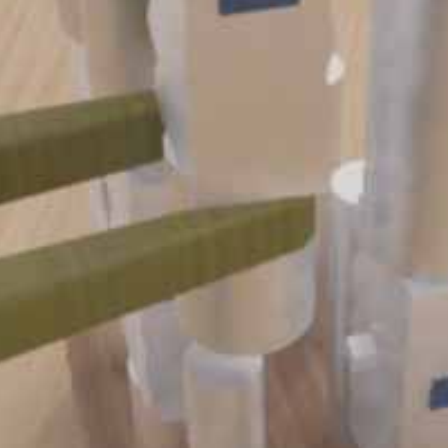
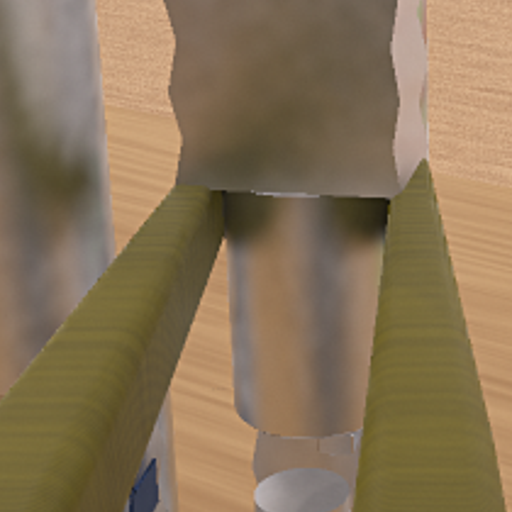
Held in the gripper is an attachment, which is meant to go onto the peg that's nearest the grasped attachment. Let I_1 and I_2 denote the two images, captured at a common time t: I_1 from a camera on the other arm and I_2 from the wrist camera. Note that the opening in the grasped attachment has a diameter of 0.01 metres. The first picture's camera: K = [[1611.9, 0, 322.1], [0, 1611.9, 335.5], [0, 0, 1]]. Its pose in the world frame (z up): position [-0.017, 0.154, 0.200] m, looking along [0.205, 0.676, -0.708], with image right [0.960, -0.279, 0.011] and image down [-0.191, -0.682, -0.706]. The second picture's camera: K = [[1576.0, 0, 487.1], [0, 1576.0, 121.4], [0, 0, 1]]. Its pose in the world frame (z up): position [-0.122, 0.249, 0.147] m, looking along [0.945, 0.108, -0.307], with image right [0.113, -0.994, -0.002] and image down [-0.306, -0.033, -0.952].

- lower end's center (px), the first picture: [245, 308]
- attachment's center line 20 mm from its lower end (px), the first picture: [240, 170]
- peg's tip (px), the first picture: [222, 359]
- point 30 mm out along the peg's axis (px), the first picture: [213, 157]
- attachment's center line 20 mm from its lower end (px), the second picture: [308, 208]
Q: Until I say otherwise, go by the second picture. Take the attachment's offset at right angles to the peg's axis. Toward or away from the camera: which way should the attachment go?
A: Toward the camera
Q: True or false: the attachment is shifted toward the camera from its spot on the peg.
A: False
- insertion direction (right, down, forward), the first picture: [-0.01, 0.71, 0.71]
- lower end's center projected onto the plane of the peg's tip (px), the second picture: [318, 478]
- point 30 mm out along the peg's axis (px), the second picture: [289, 203]
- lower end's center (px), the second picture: [315, 400]
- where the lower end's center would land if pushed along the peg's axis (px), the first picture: [247, 361]
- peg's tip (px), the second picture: [302, 492]
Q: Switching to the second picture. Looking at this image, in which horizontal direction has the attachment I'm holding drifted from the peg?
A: To the right.
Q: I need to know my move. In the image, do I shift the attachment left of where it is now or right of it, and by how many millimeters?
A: Left of it, 1.7 mm
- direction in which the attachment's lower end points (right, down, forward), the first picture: [-0.01, 0.71, 0.71]
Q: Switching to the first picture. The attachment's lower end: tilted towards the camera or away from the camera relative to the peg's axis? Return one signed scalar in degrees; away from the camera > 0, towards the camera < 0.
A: 0
